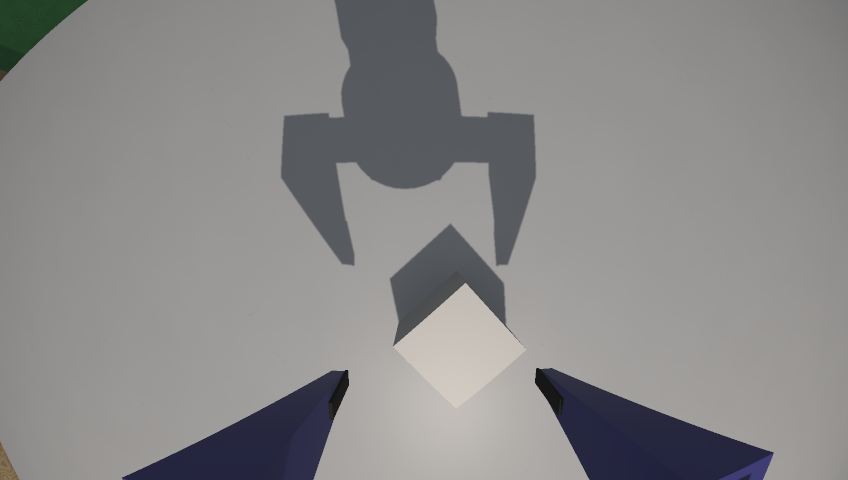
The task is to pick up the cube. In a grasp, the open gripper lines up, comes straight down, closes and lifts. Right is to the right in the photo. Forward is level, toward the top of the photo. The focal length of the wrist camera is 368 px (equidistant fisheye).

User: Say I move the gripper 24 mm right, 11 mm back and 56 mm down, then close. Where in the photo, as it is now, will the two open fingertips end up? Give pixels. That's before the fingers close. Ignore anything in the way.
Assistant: (405, 357) and (543, 353)

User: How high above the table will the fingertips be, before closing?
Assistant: 24 mm

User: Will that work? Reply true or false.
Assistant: false

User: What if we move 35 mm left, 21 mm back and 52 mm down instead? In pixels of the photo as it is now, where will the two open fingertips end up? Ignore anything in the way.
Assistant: (311, 373) and (452, 377)

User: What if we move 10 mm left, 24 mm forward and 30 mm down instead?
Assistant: (339, 312) and (503, 313)

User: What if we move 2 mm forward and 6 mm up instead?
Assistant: (345, 380) and (539, 377)

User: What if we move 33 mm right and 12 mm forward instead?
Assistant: (420, 354) and (600, 345)
